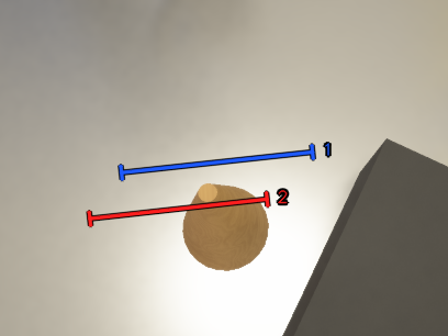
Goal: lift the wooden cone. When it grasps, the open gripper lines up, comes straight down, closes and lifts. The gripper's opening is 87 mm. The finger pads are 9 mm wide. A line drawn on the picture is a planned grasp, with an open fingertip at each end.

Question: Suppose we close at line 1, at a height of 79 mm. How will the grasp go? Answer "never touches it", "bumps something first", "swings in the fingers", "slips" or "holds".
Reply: never touches it
